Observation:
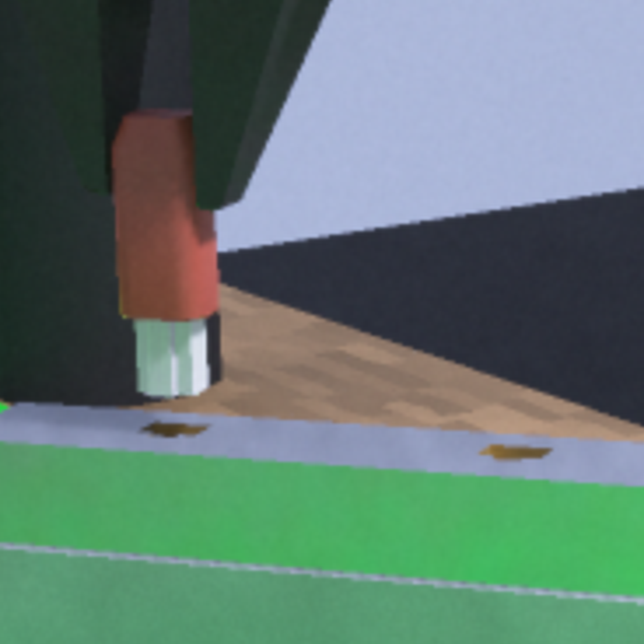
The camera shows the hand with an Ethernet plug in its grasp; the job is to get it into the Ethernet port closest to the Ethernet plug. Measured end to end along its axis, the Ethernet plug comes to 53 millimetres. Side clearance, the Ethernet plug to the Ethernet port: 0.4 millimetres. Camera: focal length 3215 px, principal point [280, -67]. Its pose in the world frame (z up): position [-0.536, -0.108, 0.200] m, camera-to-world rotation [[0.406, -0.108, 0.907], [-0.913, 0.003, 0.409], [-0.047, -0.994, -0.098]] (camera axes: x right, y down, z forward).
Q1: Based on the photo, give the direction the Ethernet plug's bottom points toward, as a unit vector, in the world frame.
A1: [0.00, 0.00, -1.00]

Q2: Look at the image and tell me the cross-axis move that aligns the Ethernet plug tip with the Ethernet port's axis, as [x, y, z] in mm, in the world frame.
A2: [-0.2, 0.1, 0.0]

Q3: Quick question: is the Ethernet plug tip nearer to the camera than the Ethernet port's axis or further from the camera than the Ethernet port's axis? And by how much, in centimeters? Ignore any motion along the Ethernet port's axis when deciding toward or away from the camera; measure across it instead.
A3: Can't tell exactly from this view: probably between 0.60 cm nearer and 0.60 cm further. A closer look or another angle would help.

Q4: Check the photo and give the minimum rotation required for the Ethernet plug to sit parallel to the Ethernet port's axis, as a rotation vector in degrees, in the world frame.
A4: [0, 0, 0]
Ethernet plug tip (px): [173, 390]
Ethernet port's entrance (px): [174, 428]
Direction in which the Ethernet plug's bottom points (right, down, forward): [0.04, 0.99, 0.10]
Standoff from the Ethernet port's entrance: 0.74 cm
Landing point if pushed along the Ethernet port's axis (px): [175, 428]
